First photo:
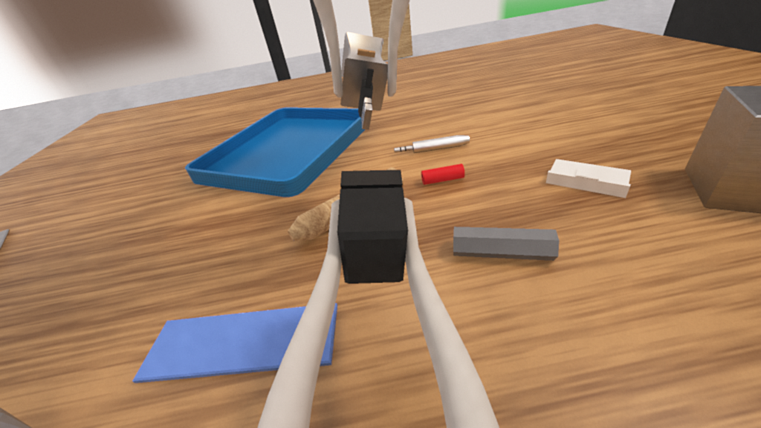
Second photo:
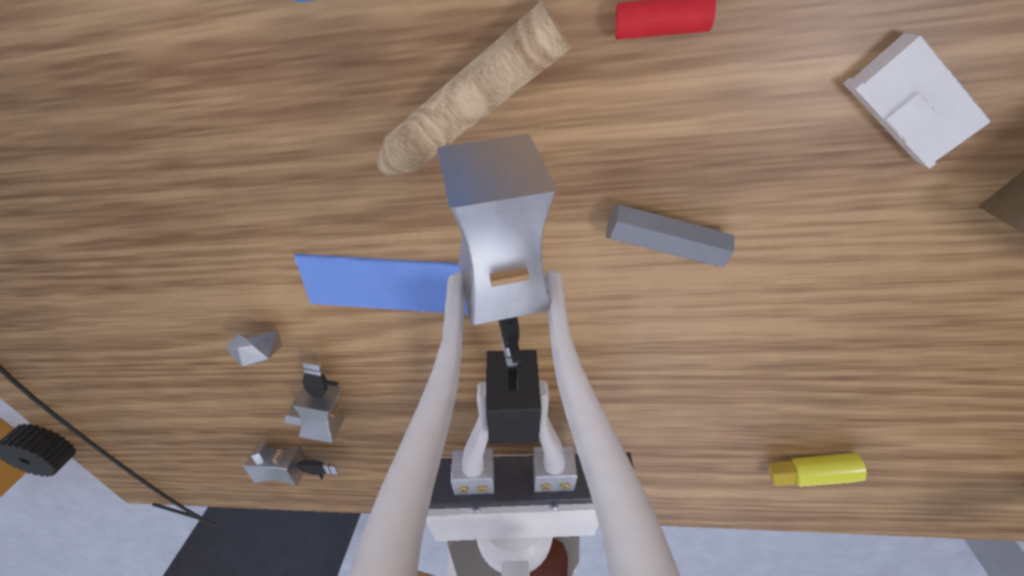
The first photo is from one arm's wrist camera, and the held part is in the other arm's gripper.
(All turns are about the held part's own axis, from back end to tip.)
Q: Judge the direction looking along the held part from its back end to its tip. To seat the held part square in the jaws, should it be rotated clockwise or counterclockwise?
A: clockwise
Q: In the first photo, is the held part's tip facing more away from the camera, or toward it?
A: toward
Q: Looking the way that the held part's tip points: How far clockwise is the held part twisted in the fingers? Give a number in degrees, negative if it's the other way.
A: -10.3
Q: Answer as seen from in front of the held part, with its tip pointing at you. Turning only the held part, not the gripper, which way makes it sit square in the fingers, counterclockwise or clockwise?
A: counterclockwise
